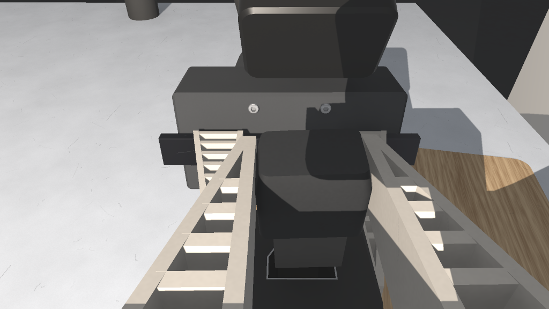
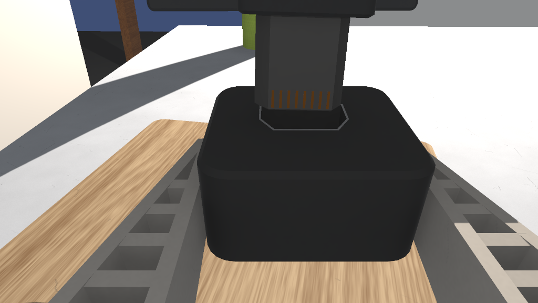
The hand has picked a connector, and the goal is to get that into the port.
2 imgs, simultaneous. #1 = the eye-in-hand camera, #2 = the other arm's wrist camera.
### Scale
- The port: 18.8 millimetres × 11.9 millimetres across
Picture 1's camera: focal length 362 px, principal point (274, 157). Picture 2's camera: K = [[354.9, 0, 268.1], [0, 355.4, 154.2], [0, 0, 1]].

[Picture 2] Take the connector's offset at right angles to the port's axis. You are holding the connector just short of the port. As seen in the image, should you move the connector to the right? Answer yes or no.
Yes

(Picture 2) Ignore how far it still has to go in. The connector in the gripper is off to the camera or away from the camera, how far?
To the camera, 1.2 mm.

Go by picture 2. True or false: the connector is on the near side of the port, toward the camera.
True

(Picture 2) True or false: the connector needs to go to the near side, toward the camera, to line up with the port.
False

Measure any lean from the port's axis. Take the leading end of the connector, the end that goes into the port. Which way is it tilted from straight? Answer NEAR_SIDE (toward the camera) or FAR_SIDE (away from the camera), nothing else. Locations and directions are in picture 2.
NEAR_SIDE
